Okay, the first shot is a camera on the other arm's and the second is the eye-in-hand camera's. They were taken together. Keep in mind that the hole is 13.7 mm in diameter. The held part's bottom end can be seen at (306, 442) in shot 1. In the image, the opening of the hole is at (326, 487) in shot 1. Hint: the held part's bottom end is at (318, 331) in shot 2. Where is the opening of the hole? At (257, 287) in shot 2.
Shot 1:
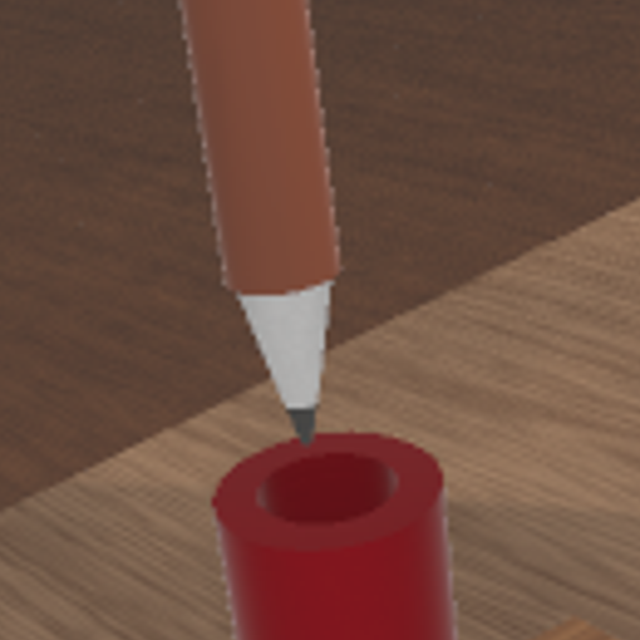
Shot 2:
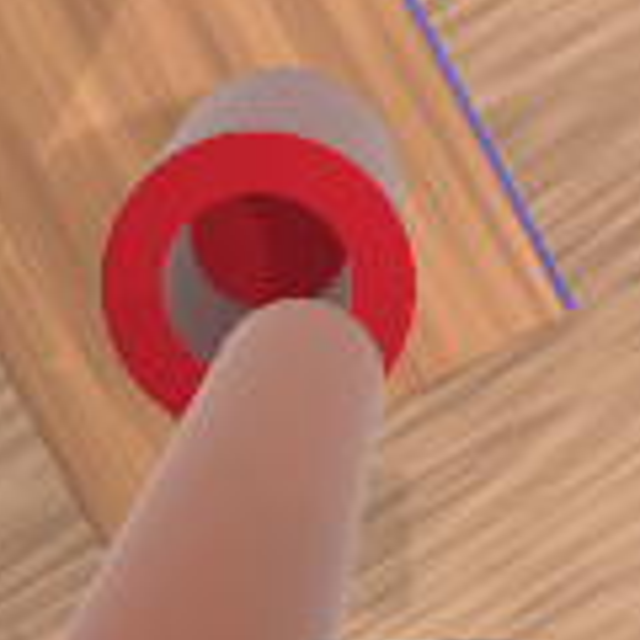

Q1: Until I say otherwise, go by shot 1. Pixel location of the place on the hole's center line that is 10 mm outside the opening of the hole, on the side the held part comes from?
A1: (315, 396)
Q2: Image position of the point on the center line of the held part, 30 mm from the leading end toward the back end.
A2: (261, 126)
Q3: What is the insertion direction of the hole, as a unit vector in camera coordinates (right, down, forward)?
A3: [0.14, 0.86, 0.49]
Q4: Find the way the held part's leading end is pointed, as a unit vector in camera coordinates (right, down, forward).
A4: [0.15, 0.89, 0.44]
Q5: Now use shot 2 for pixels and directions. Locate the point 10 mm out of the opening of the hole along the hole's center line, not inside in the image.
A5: (251, 312)
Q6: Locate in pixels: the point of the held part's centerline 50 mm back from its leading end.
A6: (246, 530)
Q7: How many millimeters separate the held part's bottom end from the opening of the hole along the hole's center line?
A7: 7.7 mm
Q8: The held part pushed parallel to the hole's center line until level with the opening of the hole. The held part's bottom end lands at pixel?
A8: (319, 311)
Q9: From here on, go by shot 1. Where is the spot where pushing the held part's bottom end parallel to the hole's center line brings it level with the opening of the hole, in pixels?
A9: (316, 513)
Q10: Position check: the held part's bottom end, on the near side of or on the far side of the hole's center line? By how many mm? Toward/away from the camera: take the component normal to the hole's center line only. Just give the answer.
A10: Near side, 4.5 mm
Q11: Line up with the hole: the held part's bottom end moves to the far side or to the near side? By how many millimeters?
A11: Far side, 4.5 mm
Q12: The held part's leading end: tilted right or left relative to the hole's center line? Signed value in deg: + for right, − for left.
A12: 0
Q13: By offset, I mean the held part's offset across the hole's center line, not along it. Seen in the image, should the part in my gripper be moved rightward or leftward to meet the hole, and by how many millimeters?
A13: Rightward, 1.3 mm
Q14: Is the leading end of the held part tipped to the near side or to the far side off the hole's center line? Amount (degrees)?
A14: Near side, 3 deg
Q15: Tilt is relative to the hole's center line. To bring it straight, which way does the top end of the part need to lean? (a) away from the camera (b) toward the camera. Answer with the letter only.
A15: b
